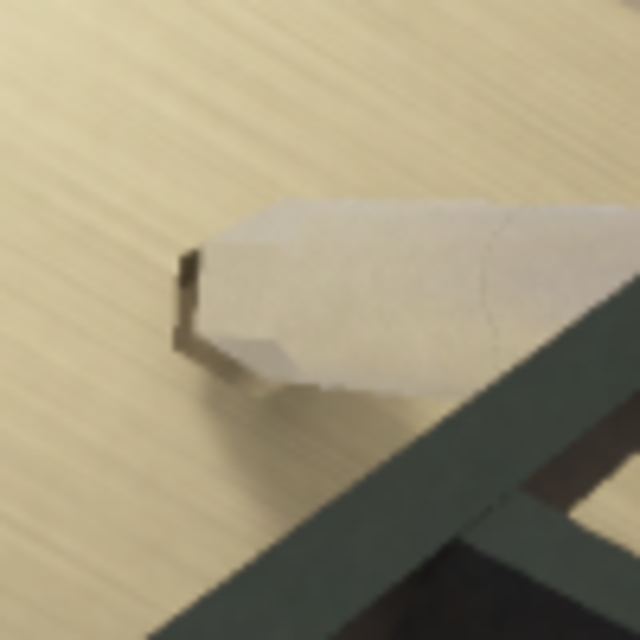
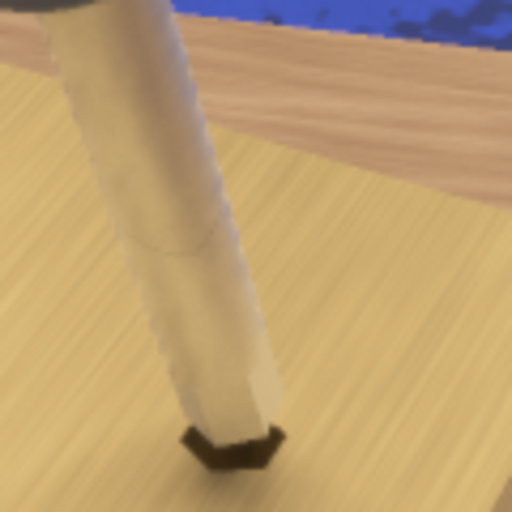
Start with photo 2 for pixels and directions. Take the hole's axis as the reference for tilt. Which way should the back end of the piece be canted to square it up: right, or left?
It should be canted right.
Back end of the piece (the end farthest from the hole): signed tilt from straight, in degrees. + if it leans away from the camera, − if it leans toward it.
-18°
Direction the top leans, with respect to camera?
Toward the camera.
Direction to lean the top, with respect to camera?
Away from the camera.
